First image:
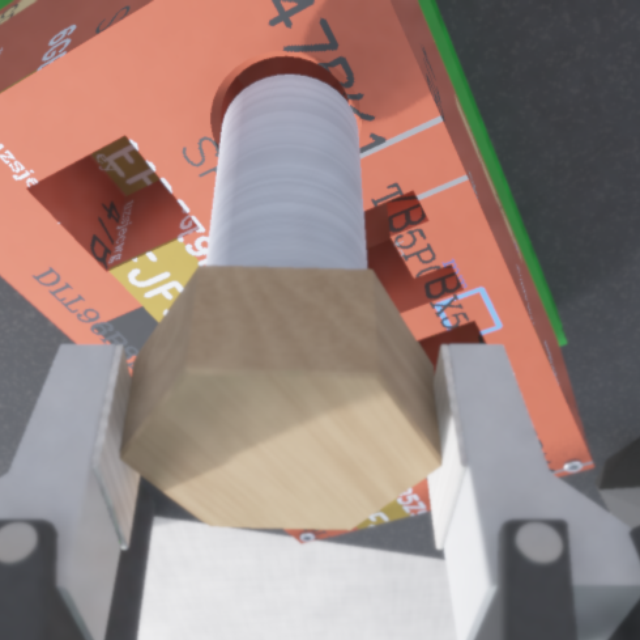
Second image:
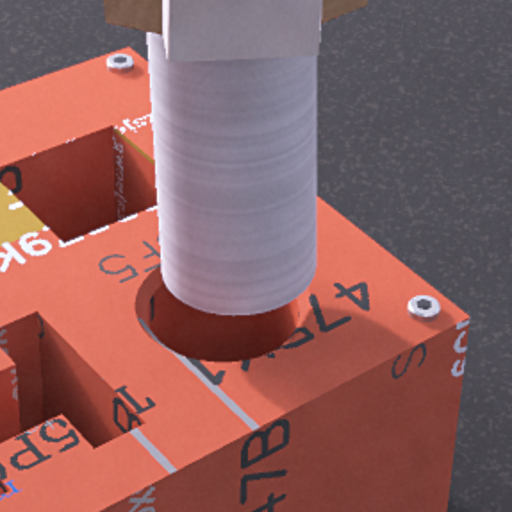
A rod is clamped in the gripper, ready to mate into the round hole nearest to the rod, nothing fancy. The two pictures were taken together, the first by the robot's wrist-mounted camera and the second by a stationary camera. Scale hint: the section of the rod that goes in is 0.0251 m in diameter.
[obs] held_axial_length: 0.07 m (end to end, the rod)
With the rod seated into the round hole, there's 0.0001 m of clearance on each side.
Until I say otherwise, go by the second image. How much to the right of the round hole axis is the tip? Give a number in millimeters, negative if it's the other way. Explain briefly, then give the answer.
Tip at (239, 265), round hole at (223, 302)
Gap along the axis ≈ 8.4 mm
Pushed straight in, it lands at (238, 305)
Its miss has a component of 14.7 px right
Scale that way ≈ 6.07 px/mm
Offset = 14.7 / 6.07 = 2.4 mm
So: 2.4
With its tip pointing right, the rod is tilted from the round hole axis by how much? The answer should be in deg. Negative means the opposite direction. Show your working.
Tip at (239, 265)
30 mm back along its center line: (234, 111)
If it were straight, that would be at (242, 111)
The difference has a component of 7.6 px left
At about 6.57 px/mm, that's 7.6 / 6.57 = 1.2 mm
Its back end leans asin(1.2 / 30) = 2° that way, so its tip points right
So: 2
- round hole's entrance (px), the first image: (286, 124)
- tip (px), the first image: (290, 138)
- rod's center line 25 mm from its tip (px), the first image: (287, 229)
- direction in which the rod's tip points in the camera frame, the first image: [0.01, -0.79, 0.61]
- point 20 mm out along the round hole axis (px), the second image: (225, 205)
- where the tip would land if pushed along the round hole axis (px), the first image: (290, 113)
